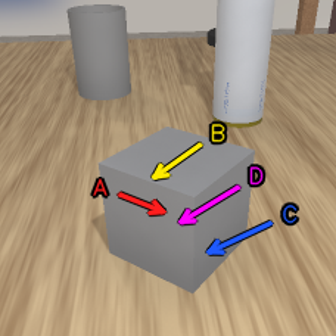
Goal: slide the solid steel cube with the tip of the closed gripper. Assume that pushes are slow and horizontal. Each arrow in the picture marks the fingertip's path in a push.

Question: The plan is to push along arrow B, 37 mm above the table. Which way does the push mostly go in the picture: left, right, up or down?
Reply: left

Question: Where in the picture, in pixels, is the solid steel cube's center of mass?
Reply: (178, 203)

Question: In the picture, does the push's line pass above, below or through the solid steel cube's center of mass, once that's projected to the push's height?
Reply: Above it

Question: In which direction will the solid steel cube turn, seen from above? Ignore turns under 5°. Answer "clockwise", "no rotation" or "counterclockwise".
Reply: counterclockwise
